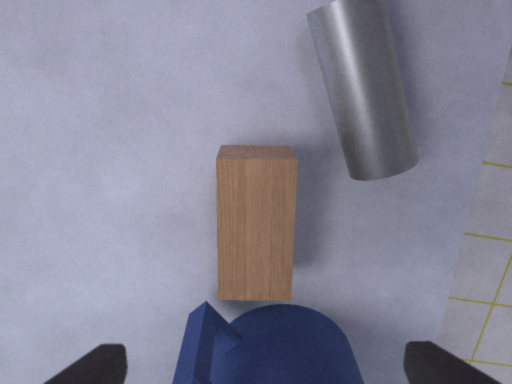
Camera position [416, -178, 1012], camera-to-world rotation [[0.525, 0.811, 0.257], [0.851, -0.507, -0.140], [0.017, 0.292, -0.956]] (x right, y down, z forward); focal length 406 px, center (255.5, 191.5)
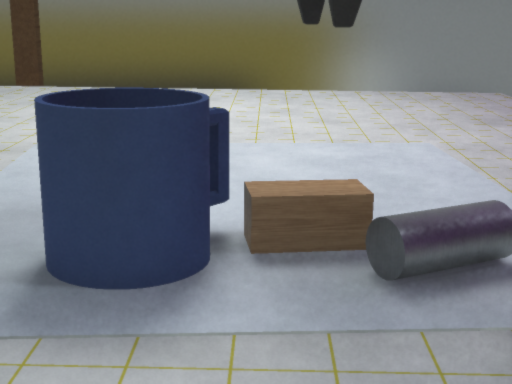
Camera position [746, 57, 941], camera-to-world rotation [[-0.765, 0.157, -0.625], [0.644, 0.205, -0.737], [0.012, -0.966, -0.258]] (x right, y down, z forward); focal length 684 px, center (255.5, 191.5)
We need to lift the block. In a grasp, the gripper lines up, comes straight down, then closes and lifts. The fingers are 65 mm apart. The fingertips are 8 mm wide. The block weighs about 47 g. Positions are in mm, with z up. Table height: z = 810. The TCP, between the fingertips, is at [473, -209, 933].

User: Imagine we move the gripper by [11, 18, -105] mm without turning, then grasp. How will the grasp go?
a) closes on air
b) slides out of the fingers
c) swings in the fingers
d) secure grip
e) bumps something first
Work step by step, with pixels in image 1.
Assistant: Open fingertips: [234, 207] and [369, 207]
Their height above the table: 18 mm
Way in: a finger hits the block at [223, 213].
Answer: e
